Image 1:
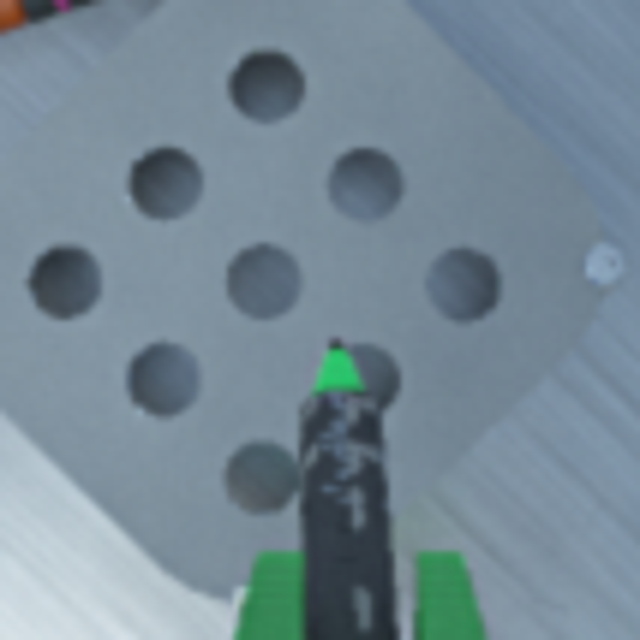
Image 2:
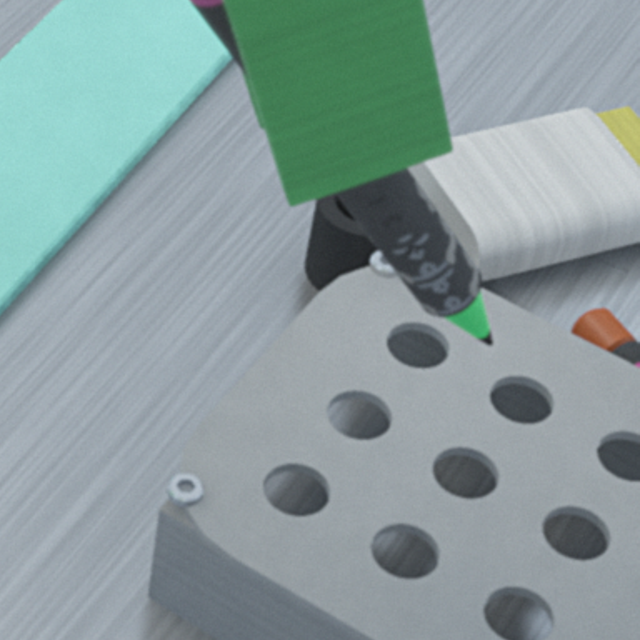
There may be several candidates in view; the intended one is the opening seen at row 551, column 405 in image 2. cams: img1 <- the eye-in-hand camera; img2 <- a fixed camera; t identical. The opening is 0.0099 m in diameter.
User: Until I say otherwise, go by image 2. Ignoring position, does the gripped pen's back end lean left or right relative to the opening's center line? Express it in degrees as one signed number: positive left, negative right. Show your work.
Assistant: Leading end at [490, 343]
30 mm back along its center line: [401, 221]
If it were straight, that would be at [539, 174]
The difference has a component of 120.0 px left
At about 8.42 px/mm, that's 120.0 / 8.42 = 14.3 mm
Its back end leans asin(14.3 / 30) = 28° that way, so its leading end points right
=> 28

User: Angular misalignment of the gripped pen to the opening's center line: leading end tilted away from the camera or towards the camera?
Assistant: away

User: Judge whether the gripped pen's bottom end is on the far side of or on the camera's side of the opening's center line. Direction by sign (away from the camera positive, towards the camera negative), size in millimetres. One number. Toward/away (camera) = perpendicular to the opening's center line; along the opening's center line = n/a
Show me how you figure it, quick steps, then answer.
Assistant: Leading end at [490, 343], opening at [405, 551]
Gap along the axis ≈ 39.0 mm
Pushed straight in, it lands at [437, 526]
Its miss has a component of 32.1 px away from the camera
Scale that way ≈ 5.42 px/mm
Offset = 32.1 / 5.42 = 5.9 mm
=> 5.9

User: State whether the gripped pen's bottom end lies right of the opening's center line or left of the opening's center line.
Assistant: right
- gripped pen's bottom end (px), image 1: [335, 340]
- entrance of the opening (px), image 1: [362, 381]
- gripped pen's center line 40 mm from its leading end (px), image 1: [349, 594]
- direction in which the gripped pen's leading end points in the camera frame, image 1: [-0.04, -0.71, 0.70]
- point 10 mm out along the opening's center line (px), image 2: [417, 507]
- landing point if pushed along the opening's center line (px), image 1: [335, 336]

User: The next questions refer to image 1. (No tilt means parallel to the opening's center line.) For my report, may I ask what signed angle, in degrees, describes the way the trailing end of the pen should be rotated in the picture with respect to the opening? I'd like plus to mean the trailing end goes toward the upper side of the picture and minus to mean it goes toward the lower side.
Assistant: +34°

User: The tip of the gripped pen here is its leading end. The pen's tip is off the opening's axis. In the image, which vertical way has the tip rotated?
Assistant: Up
